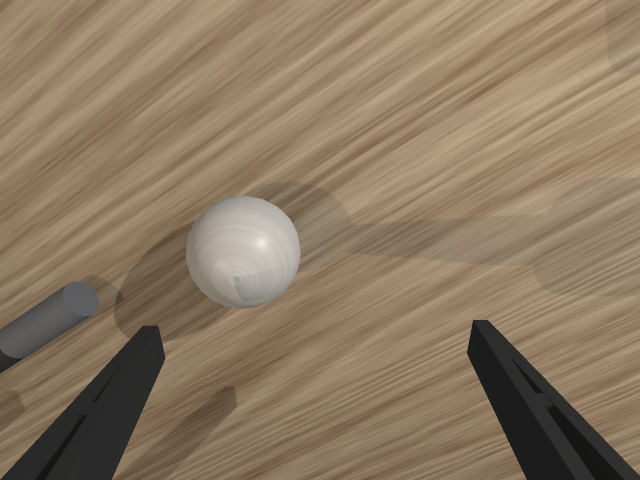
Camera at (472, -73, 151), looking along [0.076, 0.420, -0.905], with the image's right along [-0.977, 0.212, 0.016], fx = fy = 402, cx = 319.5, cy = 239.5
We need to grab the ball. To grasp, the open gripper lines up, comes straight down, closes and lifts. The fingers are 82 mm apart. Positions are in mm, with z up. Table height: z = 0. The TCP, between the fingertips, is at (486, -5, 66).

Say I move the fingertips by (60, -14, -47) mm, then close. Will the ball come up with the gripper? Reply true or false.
false

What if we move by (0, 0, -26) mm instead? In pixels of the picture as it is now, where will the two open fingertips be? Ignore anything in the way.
(189, 290) and (441, 286)

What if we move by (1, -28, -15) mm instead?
(138, 224) and (441, 220)

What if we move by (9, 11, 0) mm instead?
(145, 379) and (438, 374)
